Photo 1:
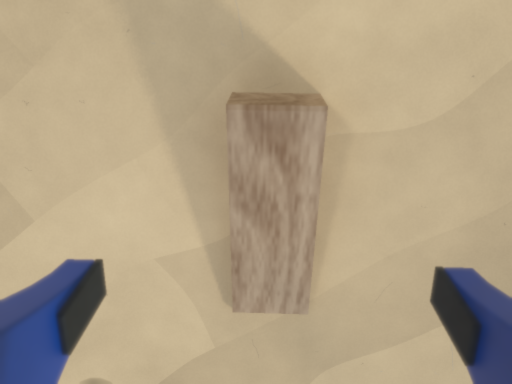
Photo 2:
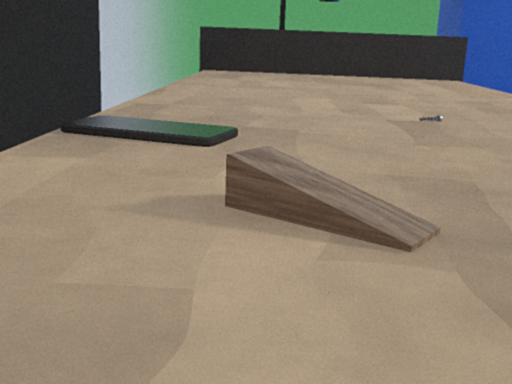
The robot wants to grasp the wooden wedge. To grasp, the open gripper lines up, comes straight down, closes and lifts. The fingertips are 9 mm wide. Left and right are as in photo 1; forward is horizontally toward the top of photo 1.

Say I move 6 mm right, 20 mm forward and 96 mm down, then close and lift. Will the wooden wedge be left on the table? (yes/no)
no
